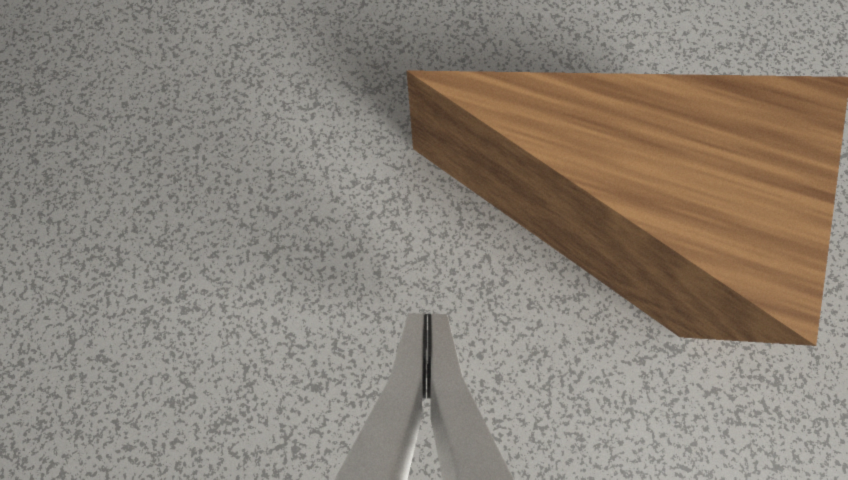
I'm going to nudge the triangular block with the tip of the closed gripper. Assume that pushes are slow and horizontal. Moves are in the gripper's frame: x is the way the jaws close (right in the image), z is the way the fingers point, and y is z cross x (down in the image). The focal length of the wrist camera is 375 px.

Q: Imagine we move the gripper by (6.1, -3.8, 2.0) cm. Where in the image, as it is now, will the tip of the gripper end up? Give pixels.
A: (632, 189)

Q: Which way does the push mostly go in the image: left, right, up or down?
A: right

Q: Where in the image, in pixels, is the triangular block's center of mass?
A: (633, 187)

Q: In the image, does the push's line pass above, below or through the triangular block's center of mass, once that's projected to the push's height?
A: Through it

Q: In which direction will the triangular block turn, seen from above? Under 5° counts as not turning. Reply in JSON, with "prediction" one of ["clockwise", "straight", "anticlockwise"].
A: {"prediction": "straight"}

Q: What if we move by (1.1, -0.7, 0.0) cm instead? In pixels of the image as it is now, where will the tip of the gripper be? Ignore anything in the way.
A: (469, 310)

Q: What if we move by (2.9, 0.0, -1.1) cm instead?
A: (542, 355)

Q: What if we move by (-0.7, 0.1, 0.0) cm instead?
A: (401, 335)
